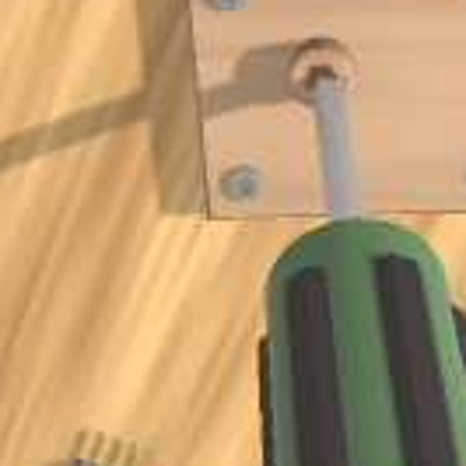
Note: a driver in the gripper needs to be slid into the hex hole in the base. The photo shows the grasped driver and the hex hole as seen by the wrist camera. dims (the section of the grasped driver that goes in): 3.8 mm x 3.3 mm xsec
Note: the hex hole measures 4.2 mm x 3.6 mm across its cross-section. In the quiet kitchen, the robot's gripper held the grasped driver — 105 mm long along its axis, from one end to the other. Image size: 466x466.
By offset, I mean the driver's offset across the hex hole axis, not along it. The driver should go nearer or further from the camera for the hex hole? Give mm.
Nearer, 0.9 mm.

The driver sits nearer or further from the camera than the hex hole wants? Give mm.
Further, 0.9 mm.

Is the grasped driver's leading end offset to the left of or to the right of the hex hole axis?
right

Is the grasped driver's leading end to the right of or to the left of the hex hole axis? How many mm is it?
right, 1.1 mm

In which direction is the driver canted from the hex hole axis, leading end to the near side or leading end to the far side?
near side

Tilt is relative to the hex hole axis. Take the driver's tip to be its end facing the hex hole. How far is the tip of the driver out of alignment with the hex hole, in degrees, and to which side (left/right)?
8.6 degrees, left

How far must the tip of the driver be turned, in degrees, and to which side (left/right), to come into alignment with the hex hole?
8.6 degrees, right

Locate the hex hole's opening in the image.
(320, 79)

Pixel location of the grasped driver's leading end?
(327, 90)

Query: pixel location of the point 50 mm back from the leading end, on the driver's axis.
(362, 341)

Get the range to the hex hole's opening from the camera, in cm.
18.3 cm

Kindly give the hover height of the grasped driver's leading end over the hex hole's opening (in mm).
0.5 mm

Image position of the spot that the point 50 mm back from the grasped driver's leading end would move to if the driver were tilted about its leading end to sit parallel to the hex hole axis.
(295, 260)

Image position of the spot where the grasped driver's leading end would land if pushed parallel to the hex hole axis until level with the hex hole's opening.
(328, 88)
